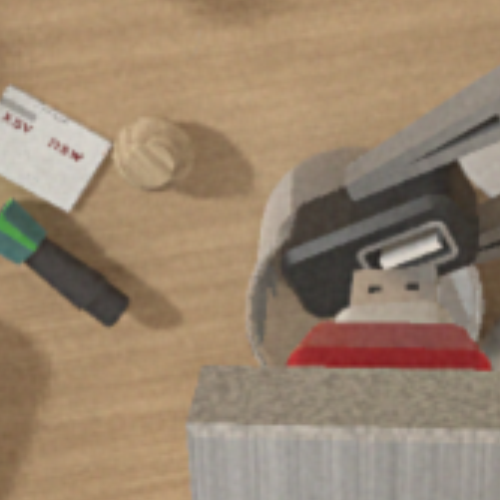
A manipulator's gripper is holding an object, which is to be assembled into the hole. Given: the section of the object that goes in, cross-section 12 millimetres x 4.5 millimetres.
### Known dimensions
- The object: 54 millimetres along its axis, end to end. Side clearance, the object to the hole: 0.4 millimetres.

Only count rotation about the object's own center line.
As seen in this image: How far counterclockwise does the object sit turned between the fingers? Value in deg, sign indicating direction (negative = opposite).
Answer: 6
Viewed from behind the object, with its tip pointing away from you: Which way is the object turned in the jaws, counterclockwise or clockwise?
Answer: counterclockwise
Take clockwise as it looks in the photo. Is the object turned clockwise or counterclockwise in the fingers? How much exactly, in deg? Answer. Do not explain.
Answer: 6° counterclockwise
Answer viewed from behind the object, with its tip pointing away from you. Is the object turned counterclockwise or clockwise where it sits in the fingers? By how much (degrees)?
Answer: 6° counterclockwise
